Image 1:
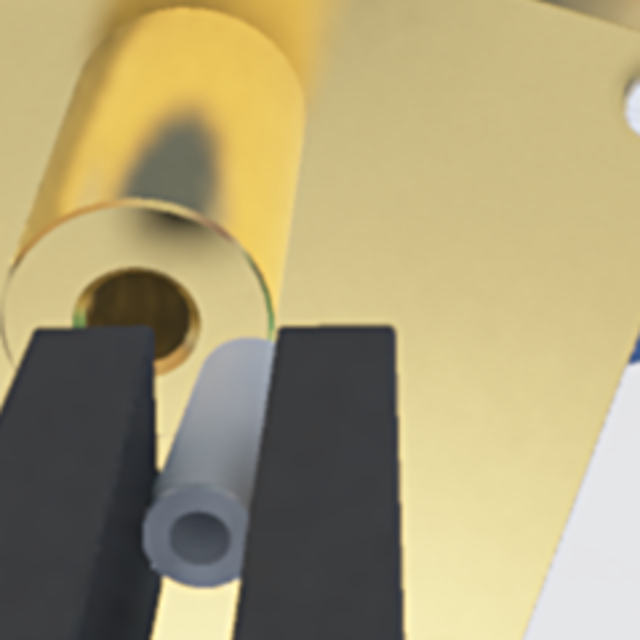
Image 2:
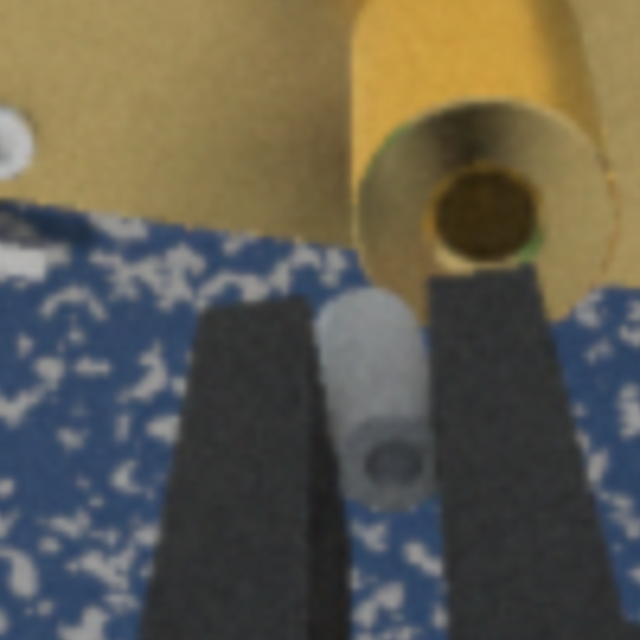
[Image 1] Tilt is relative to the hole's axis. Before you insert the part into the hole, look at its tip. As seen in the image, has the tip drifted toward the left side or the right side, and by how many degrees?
The right side, 5 degrees
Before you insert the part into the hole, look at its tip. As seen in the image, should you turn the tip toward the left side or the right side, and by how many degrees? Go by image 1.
The left side, 5 degrees
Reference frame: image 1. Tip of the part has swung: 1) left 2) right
2
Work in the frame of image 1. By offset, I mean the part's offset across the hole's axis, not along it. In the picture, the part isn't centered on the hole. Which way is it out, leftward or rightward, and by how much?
Rightward, 8.5 mm
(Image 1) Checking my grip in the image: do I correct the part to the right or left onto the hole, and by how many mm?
Left, 8.5 mm
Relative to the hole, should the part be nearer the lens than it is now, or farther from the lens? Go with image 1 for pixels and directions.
Farther
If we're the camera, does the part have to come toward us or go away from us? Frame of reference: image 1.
away from us
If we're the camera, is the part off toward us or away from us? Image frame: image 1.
toward us
